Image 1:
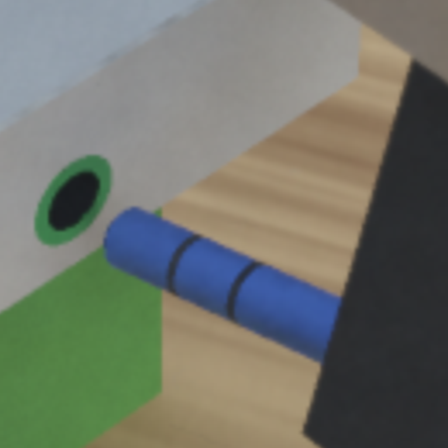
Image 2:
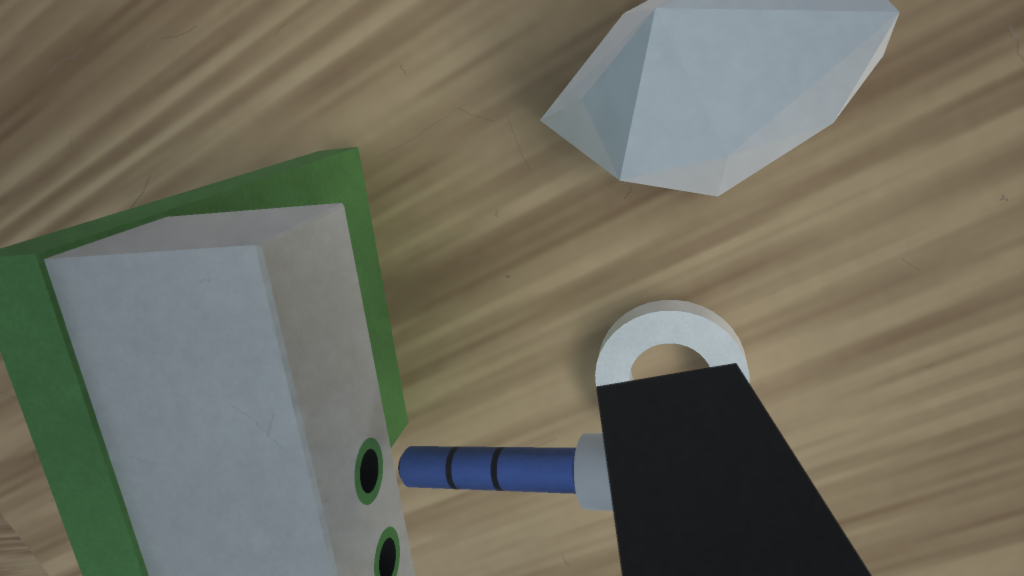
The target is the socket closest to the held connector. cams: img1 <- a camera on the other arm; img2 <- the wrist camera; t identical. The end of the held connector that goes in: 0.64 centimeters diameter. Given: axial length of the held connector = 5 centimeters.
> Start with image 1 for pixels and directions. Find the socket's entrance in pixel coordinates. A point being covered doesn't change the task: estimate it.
x=73, y=200
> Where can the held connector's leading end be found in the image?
x=119, y=234
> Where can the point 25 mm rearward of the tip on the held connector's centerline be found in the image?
x=319, y=325
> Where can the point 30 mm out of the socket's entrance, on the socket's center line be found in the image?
x=290, y=361
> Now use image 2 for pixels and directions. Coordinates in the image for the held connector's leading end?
x=405, y=466
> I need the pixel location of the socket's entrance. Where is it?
x=369, y=470
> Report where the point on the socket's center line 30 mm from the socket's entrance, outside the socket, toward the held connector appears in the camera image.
x=554, y=474
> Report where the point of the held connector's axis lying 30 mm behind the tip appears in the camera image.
x=586, y=470
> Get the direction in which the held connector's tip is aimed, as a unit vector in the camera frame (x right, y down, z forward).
[-0.91, 0.08, 0.41]
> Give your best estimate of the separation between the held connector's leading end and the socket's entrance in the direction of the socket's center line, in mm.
6.1 mm
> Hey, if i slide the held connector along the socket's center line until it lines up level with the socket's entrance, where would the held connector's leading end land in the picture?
x=370, y=465
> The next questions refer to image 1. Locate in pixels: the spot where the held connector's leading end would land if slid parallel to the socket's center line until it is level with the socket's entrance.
x=77, y=203
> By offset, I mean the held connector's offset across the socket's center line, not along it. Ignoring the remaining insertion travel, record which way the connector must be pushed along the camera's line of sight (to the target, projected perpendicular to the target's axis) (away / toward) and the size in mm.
Toward, 0.8 mm
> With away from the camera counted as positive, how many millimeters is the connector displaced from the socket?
0.8 mm
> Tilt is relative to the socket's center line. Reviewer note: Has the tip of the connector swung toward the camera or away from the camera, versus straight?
The tip has swung 5° away from the camera.
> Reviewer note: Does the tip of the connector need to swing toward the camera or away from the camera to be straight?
The tip needs to swing 5° toward the camera.
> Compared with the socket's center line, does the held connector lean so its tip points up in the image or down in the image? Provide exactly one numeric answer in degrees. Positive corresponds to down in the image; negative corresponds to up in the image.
10
